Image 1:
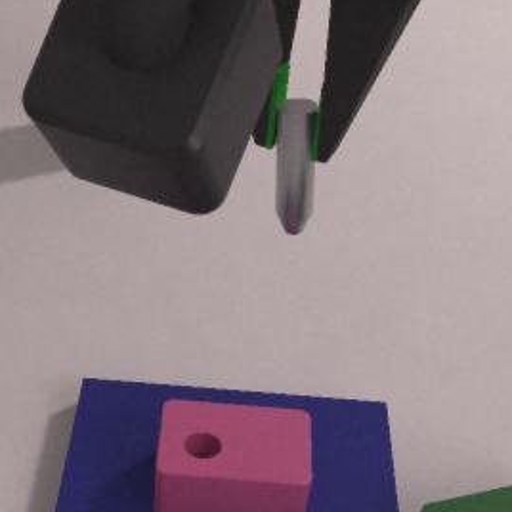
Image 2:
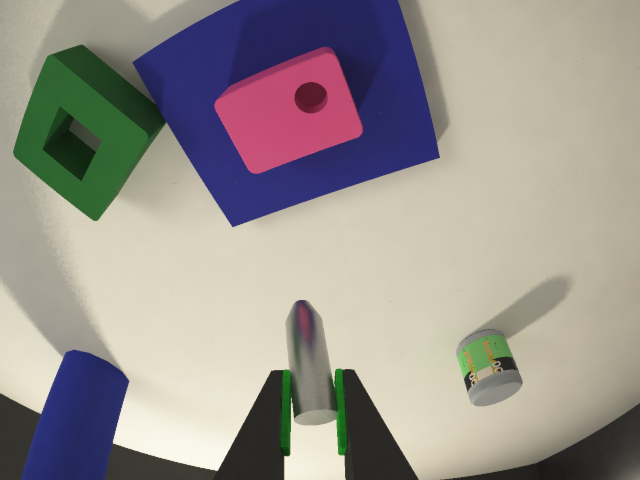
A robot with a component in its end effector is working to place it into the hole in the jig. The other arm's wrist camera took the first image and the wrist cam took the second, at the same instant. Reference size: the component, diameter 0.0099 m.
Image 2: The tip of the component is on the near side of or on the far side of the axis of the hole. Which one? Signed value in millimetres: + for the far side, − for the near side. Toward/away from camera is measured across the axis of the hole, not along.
44.5
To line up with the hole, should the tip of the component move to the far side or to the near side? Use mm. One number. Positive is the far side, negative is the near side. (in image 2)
-44.5
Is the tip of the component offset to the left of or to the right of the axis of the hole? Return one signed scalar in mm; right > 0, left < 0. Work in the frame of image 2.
-2.0
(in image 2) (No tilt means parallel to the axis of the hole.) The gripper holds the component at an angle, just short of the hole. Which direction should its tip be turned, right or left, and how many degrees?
Right, 6 degrees
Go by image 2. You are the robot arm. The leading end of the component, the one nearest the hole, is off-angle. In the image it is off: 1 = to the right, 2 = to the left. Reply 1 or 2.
2
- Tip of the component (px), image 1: (293, 230)
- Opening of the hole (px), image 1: (202, 445)
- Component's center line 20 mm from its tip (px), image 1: (296, 157)
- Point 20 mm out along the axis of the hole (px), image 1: (207, 387)
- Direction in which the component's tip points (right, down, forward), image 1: [0.05, 0.72, 0.70]
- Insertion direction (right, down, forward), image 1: [-0.04, 0.68, 0.73]
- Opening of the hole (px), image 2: (311, 97)
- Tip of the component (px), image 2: (301, 305)
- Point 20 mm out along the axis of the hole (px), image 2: (311, 117)
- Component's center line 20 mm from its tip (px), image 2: (309, 369)
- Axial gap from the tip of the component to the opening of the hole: 42.4 mm
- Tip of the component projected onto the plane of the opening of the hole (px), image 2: (303, 216)
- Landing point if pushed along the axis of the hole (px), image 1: (274, 357)
